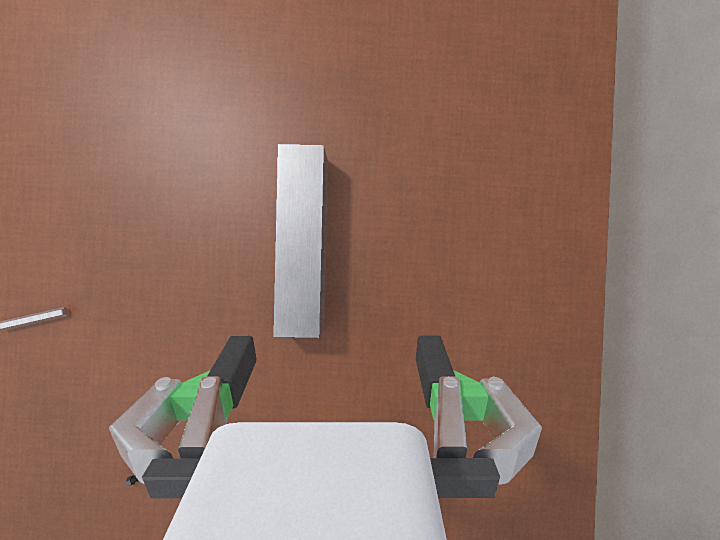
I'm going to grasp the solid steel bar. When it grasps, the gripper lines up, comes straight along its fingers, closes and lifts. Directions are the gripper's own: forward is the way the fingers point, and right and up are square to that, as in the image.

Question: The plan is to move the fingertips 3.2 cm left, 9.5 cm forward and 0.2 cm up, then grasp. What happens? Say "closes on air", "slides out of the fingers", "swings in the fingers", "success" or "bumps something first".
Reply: closes on air
